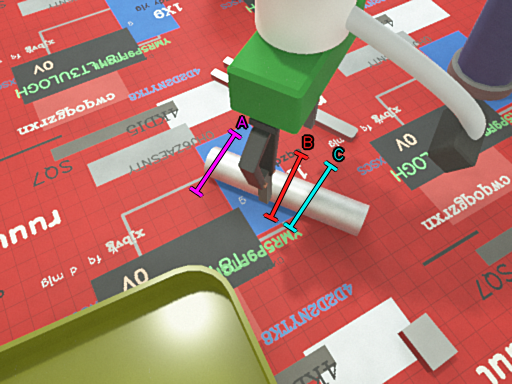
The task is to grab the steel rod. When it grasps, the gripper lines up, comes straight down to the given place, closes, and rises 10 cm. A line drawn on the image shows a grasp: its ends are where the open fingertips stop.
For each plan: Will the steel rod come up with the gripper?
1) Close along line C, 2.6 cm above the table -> No
